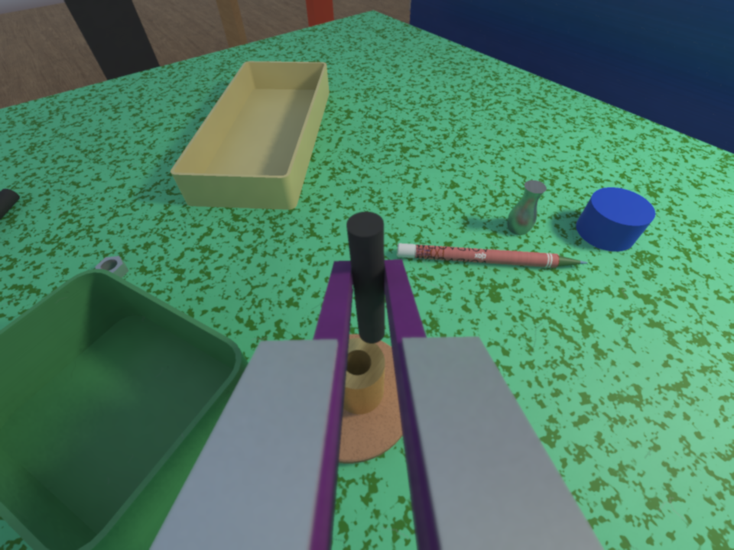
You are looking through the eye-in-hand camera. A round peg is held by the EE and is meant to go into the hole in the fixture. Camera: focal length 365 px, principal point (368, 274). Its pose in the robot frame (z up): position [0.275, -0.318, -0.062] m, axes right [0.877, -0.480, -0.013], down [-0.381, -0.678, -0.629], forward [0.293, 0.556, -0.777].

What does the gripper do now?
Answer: Shift the round peg 7 mm to the left and 10 mm nearer to the camera. Then guide it straight in.
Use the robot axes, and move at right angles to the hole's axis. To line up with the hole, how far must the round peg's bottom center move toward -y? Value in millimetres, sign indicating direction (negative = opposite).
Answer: 5
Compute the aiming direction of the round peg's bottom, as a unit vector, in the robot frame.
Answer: [0.01, -0.03, -1.00]
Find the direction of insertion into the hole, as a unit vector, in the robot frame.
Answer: [0.00, 0.00, -1.00]
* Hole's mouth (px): (357, 362)
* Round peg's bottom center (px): (371, 332)
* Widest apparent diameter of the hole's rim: 28 px
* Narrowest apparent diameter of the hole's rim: 25 px
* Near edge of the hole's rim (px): (357, 375)
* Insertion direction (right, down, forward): [0.01, 0.63, 0.78]
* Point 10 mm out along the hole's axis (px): (356, 352)
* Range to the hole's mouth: 17.7 cm
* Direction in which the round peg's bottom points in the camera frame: [0.04, 0.65, 0.76]
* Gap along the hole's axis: 11 mm
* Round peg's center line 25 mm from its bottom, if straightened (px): (371, 301)
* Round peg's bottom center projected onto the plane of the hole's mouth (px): (371, 343)
